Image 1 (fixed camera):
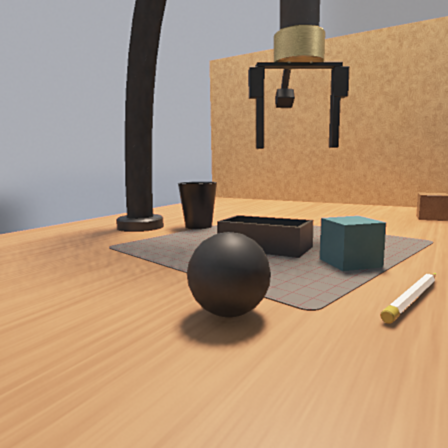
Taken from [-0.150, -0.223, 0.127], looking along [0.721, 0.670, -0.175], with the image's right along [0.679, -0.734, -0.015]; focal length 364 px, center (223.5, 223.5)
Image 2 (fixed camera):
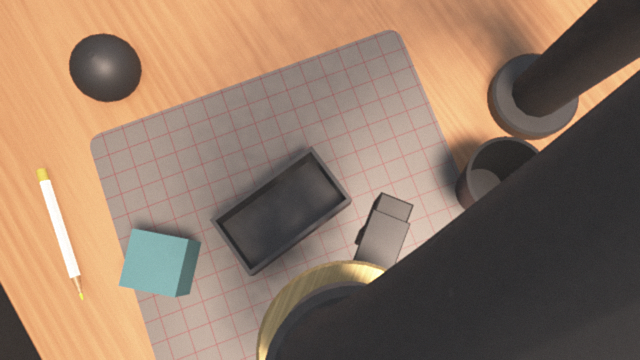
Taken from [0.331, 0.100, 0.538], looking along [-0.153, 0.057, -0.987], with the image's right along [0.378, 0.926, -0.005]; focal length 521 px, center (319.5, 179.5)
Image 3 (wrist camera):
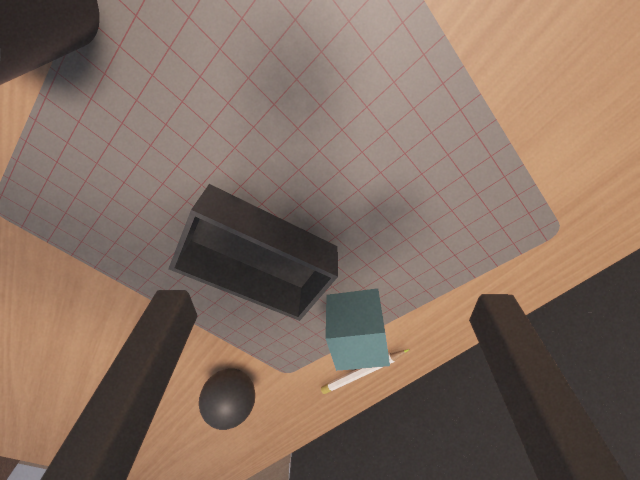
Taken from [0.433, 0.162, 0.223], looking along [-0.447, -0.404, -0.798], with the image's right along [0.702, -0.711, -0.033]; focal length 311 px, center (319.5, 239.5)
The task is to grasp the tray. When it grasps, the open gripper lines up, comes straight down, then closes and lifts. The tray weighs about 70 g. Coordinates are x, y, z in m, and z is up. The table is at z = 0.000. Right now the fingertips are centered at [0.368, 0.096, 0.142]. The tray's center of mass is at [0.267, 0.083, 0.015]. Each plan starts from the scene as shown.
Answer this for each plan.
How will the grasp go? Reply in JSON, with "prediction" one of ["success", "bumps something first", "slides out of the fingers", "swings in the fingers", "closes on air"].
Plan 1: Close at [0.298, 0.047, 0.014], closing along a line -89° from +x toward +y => {"prediction": "bumps something first"}
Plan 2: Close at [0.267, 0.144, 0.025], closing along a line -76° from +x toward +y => {"prediction": "success"}
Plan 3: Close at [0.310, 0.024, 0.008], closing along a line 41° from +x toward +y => {"prediction": "bumps something first"}
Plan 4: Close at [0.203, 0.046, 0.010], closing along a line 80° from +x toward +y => {"prediction": "closes on air"}
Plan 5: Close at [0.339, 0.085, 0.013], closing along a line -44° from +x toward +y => {"prediction": "bumps something first"}
